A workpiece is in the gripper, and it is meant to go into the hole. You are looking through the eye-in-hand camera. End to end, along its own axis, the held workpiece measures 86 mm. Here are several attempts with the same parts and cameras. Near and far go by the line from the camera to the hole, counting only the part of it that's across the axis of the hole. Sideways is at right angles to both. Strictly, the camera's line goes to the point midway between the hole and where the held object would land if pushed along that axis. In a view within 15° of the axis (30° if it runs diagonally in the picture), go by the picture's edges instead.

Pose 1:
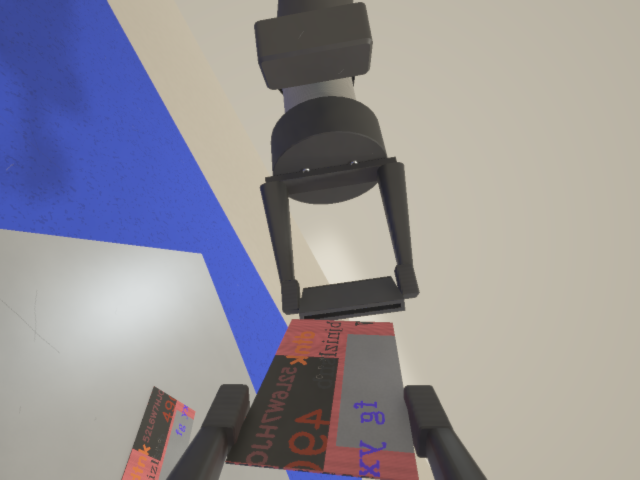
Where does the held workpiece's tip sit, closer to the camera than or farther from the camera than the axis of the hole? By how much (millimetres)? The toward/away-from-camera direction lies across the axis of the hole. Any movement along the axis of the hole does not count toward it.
closer, 1 mm
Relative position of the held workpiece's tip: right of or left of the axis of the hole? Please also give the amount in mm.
left, 7 mm
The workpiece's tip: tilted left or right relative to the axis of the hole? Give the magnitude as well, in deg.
right, 7°
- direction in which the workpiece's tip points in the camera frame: [0.14, -0.24, 0.96]

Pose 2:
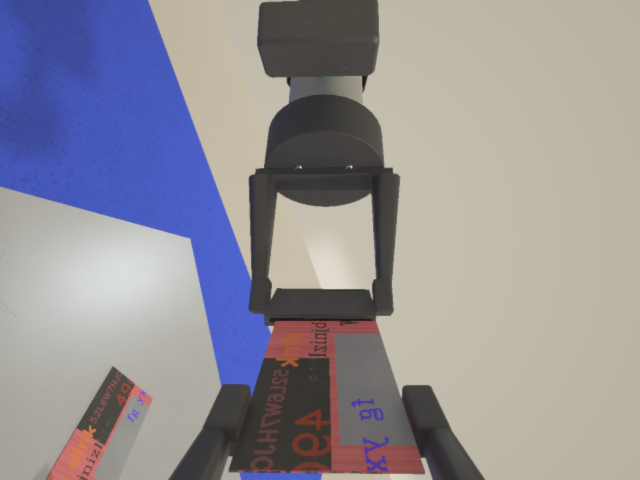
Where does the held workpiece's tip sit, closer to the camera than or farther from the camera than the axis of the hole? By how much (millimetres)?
0 mm
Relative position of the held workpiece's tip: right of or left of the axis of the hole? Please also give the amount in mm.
right, 3 mm
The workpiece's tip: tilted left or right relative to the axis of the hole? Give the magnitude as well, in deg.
left, 2°
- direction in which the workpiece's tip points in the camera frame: [0.02, -0.23, 0.97]

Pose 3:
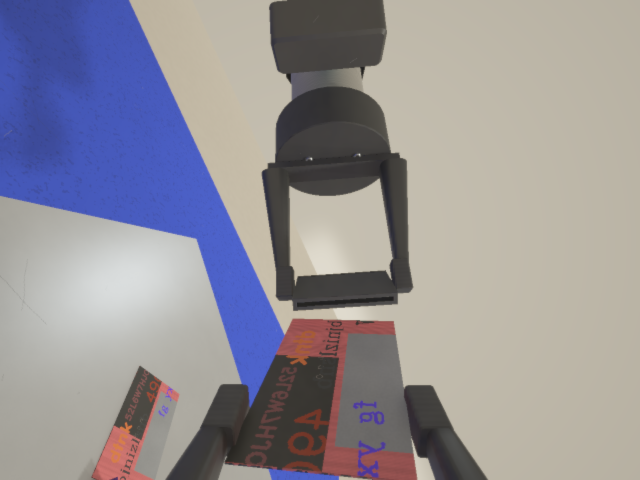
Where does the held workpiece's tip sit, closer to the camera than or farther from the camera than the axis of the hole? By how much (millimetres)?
farther, 4 mm
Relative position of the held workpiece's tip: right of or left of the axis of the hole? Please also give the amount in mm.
left, 3 mm
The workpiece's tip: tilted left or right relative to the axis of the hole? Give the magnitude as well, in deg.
right, 8°
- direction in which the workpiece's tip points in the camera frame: [0.15, -0.25, 0.96]

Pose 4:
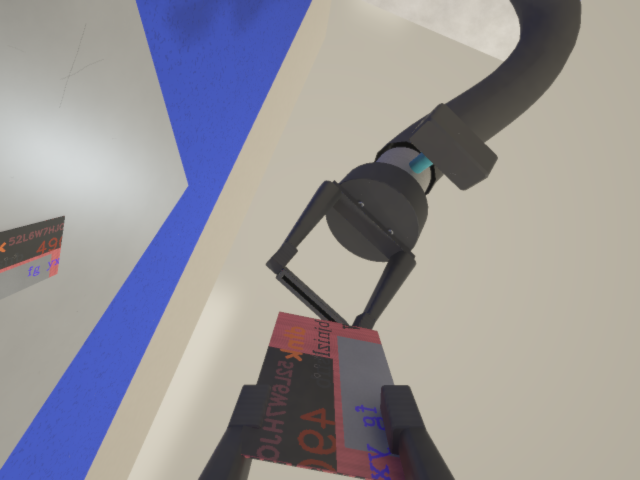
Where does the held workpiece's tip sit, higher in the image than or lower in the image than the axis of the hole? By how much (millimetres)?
lower, 4 mm
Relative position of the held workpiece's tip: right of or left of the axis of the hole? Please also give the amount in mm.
right, 4 mm
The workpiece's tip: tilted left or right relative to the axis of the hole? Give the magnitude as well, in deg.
right, 7°
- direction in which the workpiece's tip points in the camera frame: [0.02, -0.23, 0.97]

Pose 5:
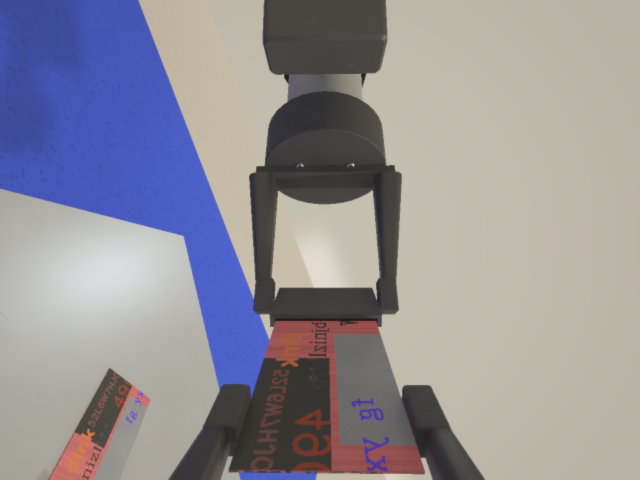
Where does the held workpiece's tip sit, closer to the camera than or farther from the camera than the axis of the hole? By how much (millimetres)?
0 mm
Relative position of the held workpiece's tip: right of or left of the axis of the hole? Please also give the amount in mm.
0 mm
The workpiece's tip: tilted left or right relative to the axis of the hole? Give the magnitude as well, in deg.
0°
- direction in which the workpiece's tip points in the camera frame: [0.02, -0.23, 0.97]

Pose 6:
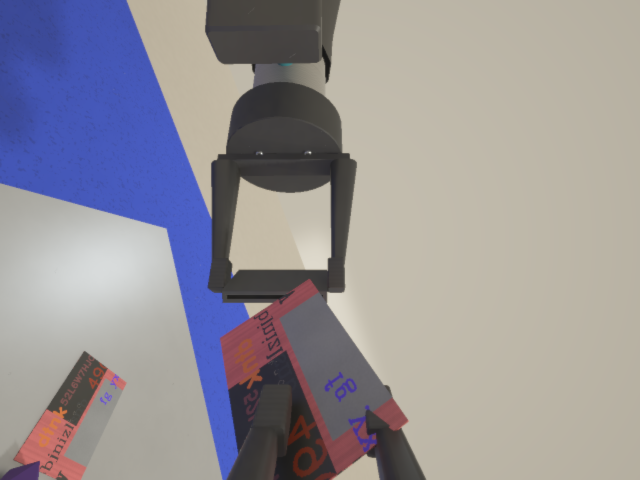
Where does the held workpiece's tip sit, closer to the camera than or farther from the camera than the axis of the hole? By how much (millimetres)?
closer, 1 mm
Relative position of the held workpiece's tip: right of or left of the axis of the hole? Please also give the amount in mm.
left, 2 mm
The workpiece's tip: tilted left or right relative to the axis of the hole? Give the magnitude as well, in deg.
left, 25°
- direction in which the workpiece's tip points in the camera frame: [-0.37, -0.38, 0.85]

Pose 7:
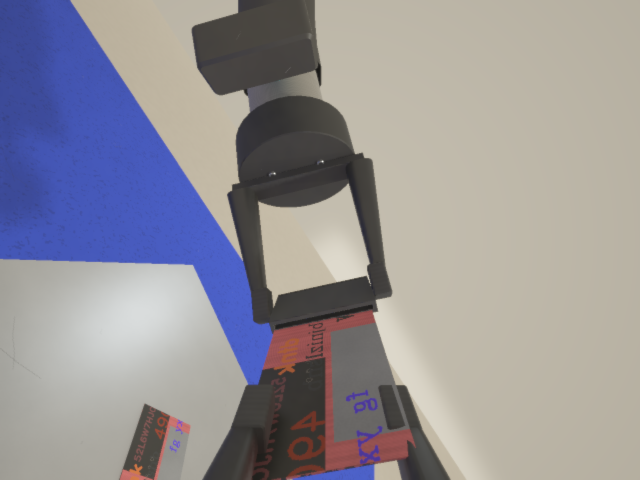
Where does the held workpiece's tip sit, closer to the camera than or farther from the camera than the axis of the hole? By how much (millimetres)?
0 mm
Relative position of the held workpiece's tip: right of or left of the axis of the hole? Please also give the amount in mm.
0 mm
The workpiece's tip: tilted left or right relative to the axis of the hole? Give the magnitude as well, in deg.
0°
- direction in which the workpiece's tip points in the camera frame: [0.02, -0.24, 0.97]

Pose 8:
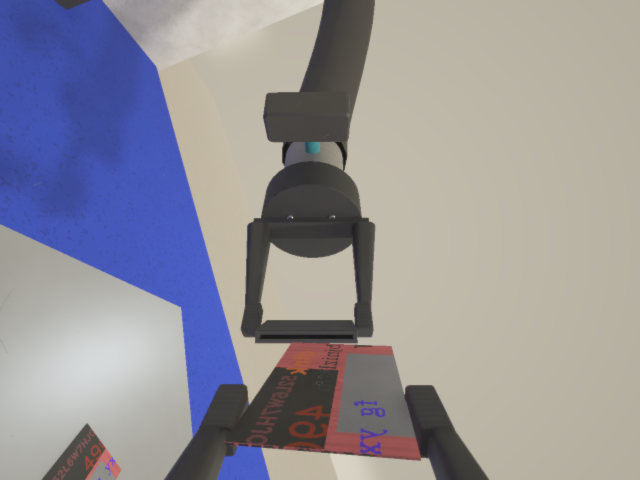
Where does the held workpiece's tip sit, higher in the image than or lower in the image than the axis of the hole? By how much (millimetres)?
lower, 1 mm
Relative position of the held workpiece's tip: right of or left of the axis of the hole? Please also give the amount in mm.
right, 20 mm
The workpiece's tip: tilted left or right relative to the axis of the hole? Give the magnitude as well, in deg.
right, 7°
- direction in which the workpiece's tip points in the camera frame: [0.13, -0.01, 0.99]
